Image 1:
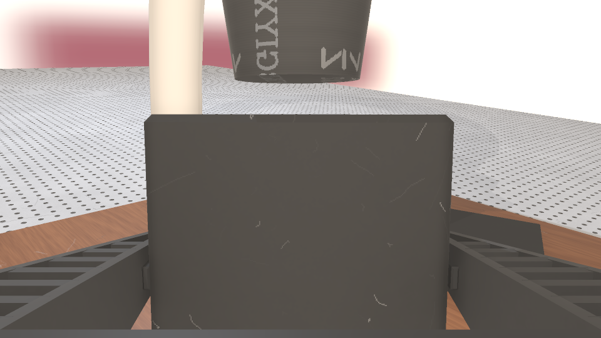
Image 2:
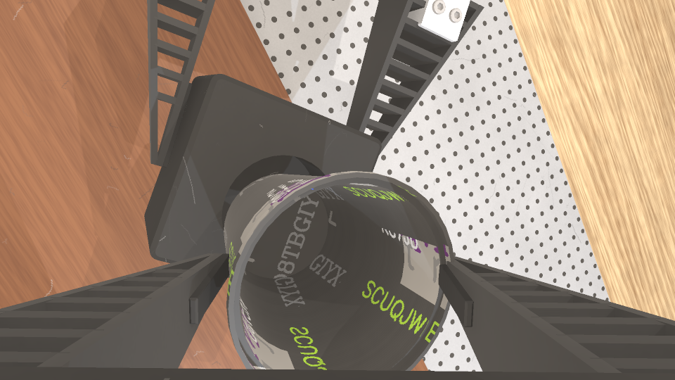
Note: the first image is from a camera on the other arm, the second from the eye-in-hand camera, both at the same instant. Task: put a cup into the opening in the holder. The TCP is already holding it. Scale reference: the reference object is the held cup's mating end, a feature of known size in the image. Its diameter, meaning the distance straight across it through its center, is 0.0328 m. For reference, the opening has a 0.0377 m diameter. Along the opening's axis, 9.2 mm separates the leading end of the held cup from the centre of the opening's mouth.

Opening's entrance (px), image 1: [286, 114]
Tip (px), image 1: [297, 79]
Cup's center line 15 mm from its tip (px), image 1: [297, 20]
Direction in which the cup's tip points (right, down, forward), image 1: [0.00, 0.99, 0.12]
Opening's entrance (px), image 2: [281, 214]
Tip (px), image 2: [279, 228]
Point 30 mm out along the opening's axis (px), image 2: [313, 239]
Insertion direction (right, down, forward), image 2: [-0.37, -0.18, 0.91]
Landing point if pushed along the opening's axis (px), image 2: [271, 220]
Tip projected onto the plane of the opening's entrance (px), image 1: [297, 114]
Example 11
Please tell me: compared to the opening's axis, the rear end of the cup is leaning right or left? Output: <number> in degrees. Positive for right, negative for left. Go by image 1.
0
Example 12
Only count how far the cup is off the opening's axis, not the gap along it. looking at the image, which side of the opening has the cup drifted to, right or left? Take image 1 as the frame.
right
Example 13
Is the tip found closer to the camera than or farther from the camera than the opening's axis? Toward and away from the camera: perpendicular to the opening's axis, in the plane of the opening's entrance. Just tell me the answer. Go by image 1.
Farther
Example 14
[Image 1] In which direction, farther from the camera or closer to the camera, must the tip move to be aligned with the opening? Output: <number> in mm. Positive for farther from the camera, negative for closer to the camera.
-2.8
